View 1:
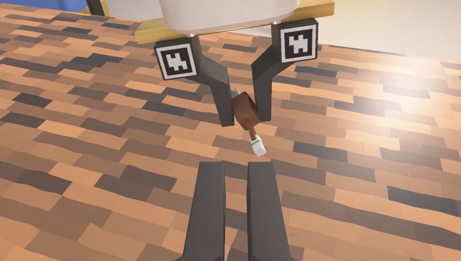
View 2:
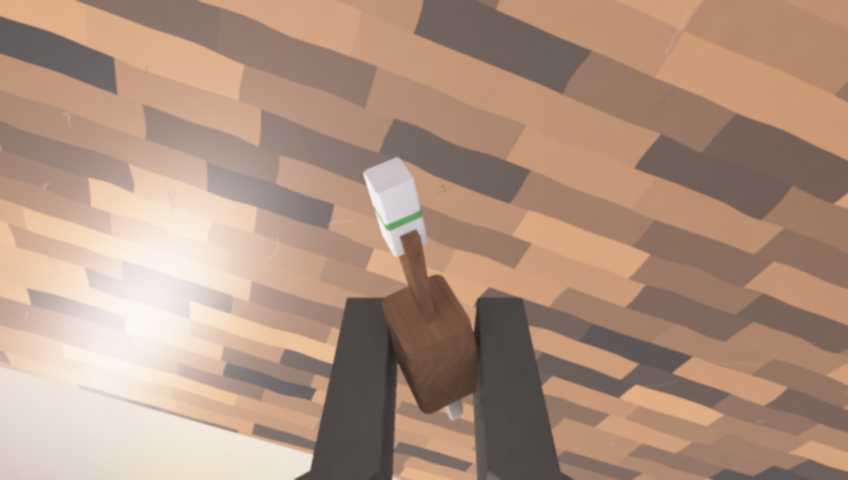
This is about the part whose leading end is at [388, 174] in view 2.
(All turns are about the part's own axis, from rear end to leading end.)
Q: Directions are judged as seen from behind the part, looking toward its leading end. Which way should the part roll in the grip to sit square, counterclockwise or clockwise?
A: counterclockwise
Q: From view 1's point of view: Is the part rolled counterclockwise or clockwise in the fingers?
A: counterclockwise
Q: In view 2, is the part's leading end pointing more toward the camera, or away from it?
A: toward
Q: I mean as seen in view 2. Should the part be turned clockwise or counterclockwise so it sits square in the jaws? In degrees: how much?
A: 25° clockwise
